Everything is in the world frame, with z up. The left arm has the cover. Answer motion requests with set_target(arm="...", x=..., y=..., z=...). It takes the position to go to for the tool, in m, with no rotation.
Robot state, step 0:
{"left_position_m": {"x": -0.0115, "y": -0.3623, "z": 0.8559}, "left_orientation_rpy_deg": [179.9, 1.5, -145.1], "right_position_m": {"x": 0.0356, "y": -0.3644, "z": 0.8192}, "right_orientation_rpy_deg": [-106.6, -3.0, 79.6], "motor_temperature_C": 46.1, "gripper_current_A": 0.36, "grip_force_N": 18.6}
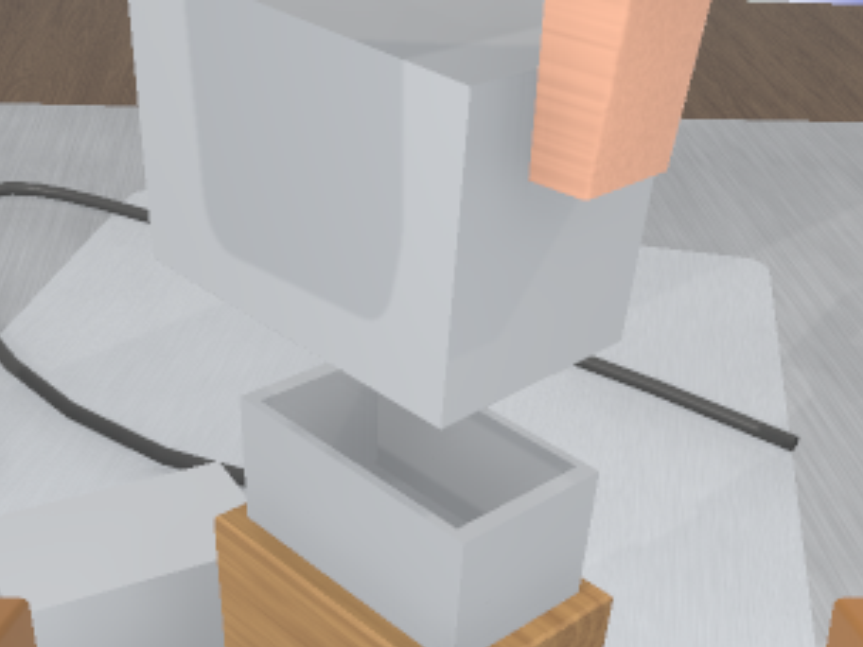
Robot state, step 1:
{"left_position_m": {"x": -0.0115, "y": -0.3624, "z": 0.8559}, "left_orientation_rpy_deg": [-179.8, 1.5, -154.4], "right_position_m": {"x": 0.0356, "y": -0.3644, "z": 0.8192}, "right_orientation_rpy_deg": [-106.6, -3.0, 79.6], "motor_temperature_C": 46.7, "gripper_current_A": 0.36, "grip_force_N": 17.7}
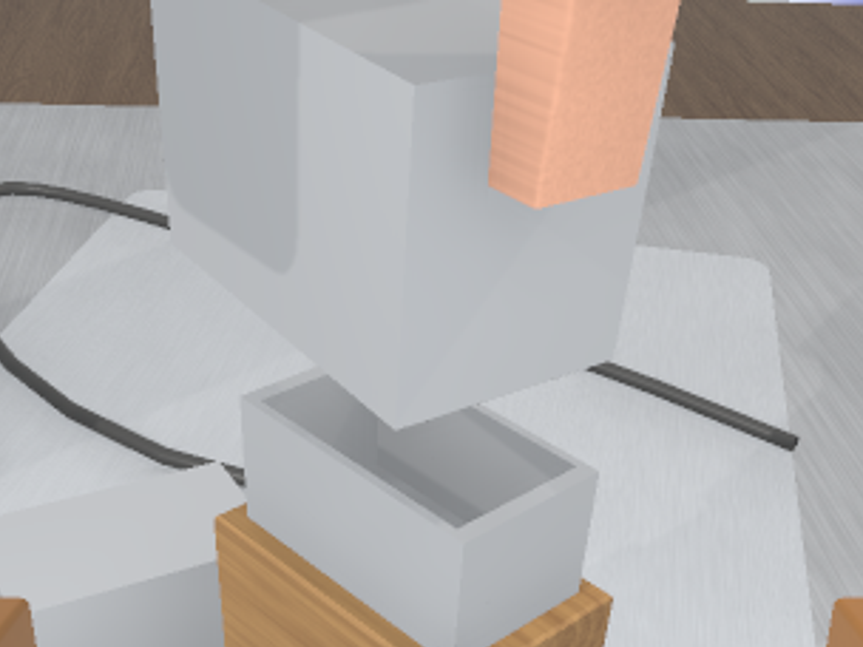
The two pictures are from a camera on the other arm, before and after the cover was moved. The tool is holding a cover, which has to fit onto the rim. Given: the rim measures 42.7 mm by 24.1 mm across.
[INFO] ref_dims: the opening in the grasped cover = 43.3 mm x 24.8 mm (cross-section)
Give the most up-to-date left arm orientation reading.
[-179.8, 1.5, -154.4]

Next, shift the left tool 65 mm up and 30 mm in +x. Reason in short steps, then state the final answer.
Now at {"x": -0.0115, "y": -0.3624, "z": 0.8559}
Move by {"x": 0.0300, "y": 0.0000, "z": 0.0650}
x: -0.0115 + 0.0300 = 0.0185
y: -0.3624 + 0.0000 = -0.3624
z: 0.8559 + 0.0650 = 0.9209
=> set_target(arm="left", x=0.0185, y=-0.3624, z=0.9209)
